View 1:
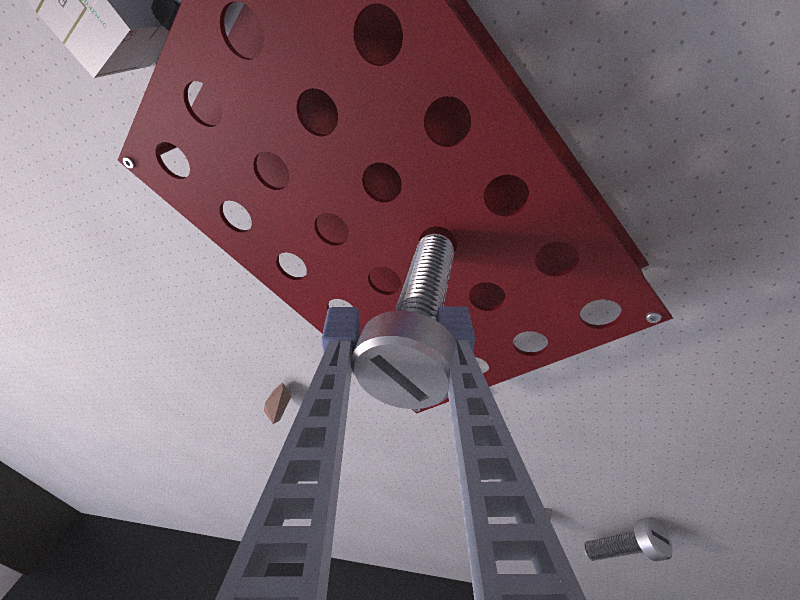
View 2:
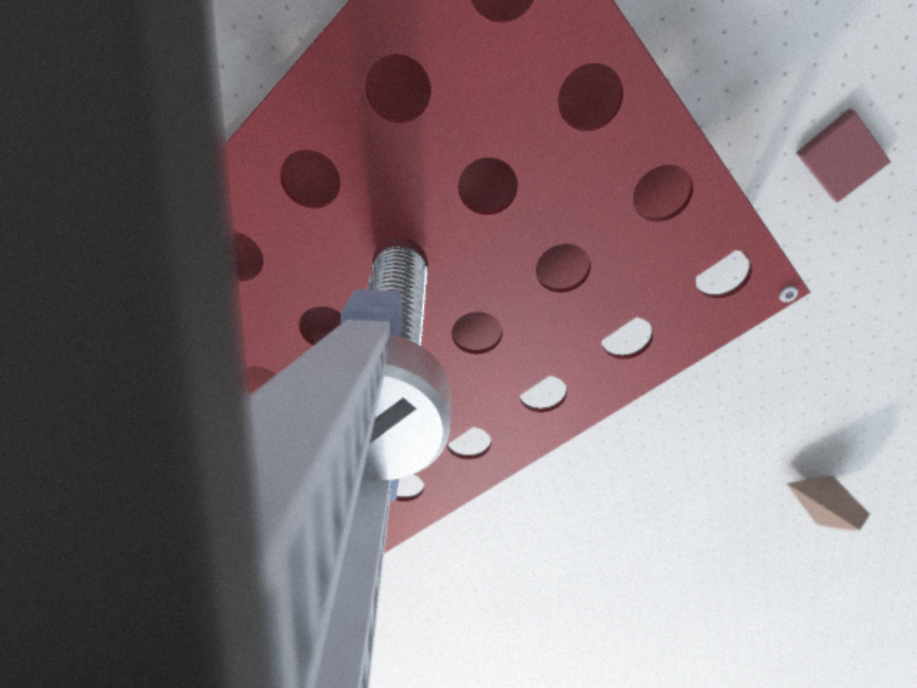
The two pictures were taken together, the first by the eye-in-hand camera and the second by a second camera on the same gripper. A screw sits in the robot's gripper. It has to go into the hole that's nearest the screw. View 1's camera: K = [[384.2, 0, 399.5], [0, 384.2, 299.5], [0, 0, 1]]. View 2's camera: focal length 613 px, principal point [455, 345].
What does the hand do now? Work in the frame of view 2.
It's lined up and straight, so push it straight in.
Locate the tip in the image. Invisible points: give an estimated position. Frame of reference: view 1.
[435, 249]
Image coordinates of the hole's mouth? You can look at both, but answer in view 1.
[437, 243]
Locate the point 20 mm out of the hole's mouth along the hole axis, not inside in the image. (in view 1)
[429, 269]
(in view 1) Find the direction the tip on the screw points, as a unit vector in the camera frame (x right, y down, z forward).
[0.21, -0.62, 0.76]
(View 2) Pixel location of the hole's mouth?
[400, 262]
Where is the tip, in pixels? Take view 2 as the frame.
[400, 269]
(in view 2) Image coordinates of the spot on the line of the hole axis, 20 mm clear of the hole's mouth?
[395, 297]
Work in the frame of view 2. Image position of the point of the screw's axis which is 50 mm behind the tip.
[383, 368]
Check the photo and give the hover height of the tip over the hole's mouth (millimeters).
4 mm
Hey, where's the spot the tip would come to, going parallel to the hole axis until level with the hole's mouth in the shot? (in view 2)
[401, 263]
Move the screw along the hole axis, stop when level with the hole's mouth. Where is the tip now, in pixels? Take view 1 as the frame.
[437, 244]
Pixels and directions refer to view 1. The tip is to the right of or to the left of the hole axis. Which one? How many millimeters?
0 mm
